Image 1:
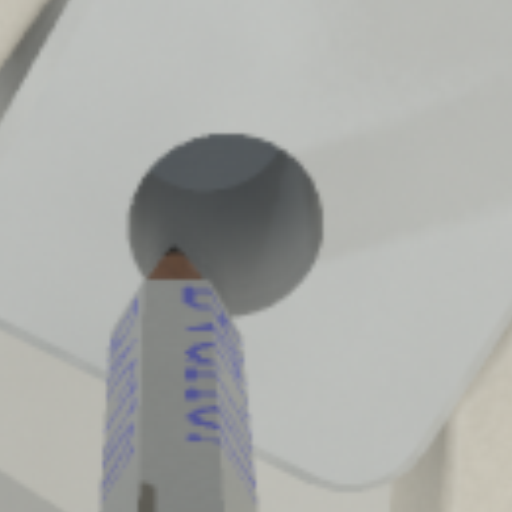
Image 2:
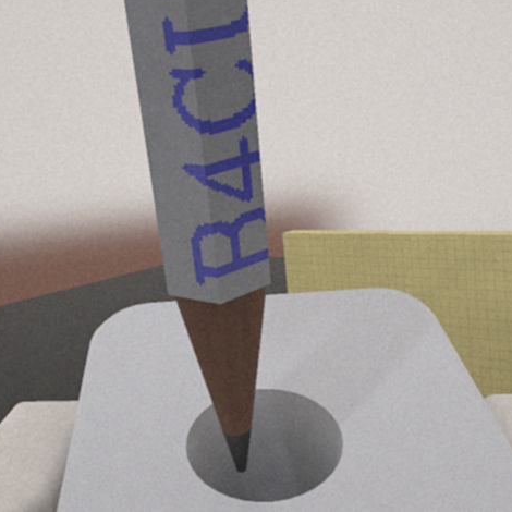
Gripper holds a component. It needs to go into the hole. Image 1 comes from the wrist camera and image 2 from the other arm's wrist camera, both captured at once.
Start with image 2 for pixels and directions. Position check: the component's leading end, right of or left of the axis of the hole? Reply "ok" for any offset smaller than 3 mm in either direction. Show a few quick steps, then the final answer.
Leading end at (241, 469), hole at (264, 439)
Gap along the axis ≈ 0.2 mm
Pushed straight in, it lands at (241, 470)
Its miss has a component of 23.7 px left
Scale that way ≈ 10.75 px/mm
Offset = 23.7 / 10.75 = 2.2 mm
Final answer: ok
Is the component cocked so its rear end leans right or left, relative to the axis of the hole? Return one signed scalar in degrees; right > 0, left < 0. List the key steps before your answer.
Leading end at (241, 469)
30 mm back along its center line: (205, 153)
If it were straight, that would be at (231, 157)
The difference has a component of 27.3 px left
At about 13.81 px/mm, that's 27.3 / 13.81 = 2.0 mm
Its rear end leans asin(2.0 / 30) = 4° that way, so its leading end points right
Final answer: -4
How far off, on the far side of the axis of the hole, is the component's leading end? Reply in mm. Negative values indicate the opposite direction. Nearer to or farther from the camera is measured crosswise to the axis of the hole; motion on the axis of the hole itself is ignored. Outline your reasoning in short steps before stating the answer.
Image 2: leading end at (241, 469), hole at (264, 439)
Image 1: leading end at (174, 251), hole at (225, 226)
Let g be the gap along the axis, d the offset away from image 2's camera, and s the offset to the right in image 2
s ≈ -2.2 mm
In image 2 it looks -2.5 mm out along the axis: 0.73 g + 0.68 d + 0.01 s = -2.5
In image 1 it looks 1.2 mm out along the axis: 0.35 g - 0.68 d + 0.64 s = 1.2
Solving: g = 0.1 mm, d = -3.8 mm
Final answer: -3.8
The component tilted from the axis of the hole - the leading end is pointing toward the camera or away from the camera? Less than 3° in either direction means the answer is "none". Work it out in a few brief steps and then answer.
Leading end at (241, 469)
30 mm back along its center line: (205, 153)
If it were straight, that would be at (231, 157)
The difference has a component of 5.8 px away from the camera
At about 4.86 px/mm, that's 5.8 / 4.86 = 1.2 mm
Its rear end leans asin(1.2 / 30) = 2° that way, so its leading end points toward the camera
Final answer: none
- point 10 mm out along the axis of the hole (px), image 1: (233, 274)
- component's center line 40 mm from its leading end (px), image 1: (177, 439)
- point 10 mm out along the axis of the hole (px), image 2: (263, 354)
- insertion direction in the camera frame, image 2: [0.00, 0.90, 0.43]
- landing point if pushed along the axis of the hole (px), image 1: (174, 250)
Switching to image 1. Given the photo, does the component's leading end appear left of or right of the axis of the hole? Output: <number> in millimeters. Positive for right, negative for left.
-4.1
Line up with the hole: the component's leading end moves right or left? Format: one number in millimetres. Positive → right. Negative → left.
+4.1
